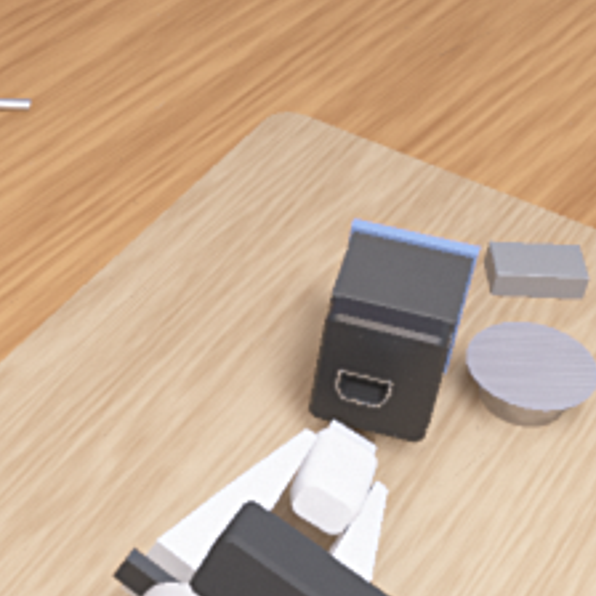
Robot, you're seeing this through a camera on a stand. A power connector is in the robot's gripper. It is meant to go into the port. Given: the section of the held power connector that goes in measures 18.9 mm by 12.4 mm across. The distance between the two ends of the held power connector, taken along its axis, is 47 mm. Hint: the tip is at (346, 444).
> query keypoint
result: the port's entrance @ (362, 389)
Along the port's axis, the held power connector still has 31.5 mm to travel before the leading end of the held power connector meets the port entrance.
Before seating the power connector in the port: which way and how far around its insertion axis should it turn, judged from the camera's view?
counterclockwise 20°
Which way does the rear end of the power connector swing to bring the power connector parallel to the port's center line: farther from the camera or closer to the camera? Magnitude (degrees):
Farther, 13 degrees
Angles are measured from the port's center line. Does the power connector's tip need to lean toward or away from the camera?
It needs to lean toward the camera.
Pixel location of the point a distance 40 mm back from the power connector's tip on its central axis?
(326, 499)
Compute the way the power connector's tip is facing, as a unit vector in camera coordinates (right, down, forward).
[0.31, -0.49, 0.81]
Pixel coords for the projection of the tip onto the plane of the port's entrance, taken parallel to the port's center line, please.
(363, 390)
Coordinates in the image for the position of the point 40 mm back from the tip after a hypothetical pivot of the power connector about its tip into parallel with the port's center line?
(322, 519)
